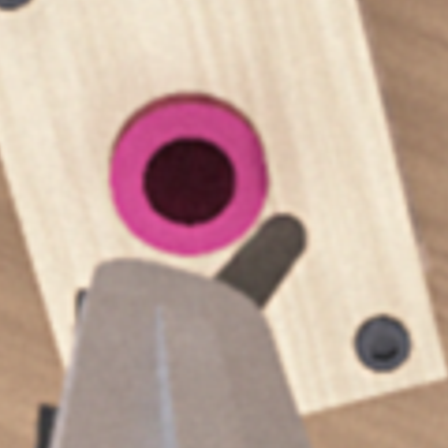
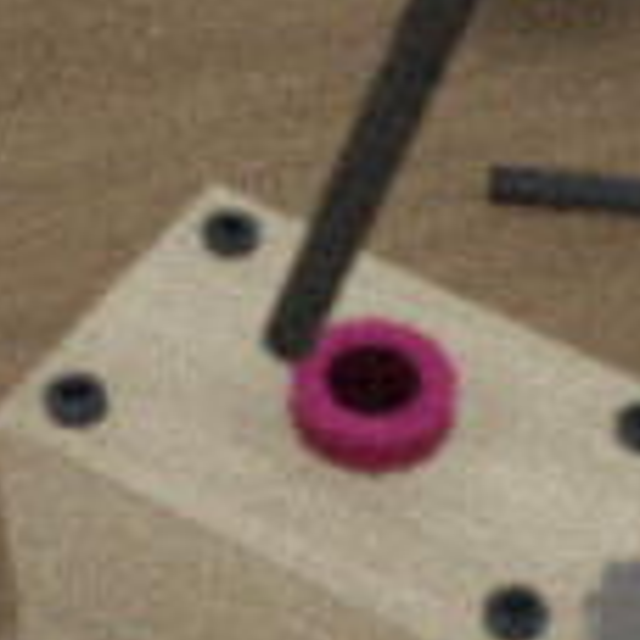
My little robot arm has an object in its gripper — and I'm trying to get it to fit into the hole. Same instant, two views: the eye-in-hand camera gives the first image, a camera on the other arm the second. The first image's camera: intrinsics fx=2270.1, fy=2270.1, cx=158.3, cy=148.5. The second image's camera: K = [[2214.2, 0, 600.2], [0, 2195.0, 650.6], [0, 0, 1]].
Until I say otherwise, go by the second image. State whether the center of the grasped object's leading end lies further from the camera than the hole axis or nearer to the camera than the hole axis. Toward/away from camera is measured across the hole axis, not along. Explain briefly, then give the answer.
The second image: tip at (286, 343), hole at (373, 379)
The first image: tip at (283, 237), hole at (189, 181)
Let g be the gap along the axis, d the offset away from the second image's camera, and s the offset to the right in the second image
s ≈ -7.7 mm
In the second image it looks 2.6 mm out along the axis: 0.67 g + 0.75 d + 0.02 s = 2.6
In the first image it looks 7.9 mm across the axis (right is positive): -0.78 d - 0.62 s = 7.9
Solving: g = 8.6 mm, d = -4.0 mm
Answer: nearer
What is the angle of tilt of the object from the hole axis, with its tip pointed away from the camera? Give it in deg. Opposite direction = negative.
2
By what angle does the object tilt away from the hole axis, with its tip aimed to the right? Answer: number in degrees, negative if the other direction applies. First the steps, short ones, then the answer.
Tip at (286, 343)
30 mm back along its center line: (399, 97)
If it were straight, that would be at (288, 70)
The difference has a component of 111.4 px to the right
At about 13.48 px/mm, that's 111.4 / 13.48 = 8.3 mm
Its tail end leans asin(8.3 / 30) = 16° that way, so its tip points to the left
Answer: -16
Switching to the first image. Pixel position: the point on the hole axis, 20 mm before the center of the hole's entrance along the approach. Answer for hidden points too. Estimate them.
(197, 254)
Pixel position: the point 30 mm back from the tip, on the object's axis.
(246, 283)
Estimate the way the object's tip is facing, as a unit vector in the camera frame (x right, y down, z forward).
[0.15, -0.08, 0.99]
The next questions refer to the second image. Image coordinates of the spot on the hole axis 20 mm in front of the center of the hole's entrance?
(382, 219)
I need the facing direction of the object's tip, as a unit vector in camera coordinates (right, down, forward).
[-0.39, 0.51, 0.76]
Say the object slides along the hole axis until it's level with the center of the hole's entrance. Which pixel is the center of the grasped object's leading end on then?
(286, 409)
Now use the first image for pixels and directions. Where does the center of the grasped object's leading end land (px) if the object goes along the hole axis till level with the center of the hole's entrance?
(276, 206)
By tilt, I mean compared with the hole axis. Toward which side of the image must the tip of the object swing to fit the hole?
Left
